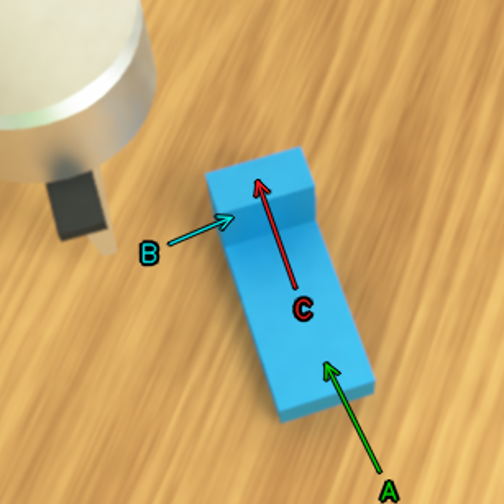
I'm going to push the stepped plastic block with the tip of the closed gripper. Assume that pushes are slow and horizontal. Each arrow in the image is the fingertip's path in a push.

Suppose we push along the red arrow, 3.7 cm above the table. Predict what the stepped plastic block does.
It slides along with almost no turn.
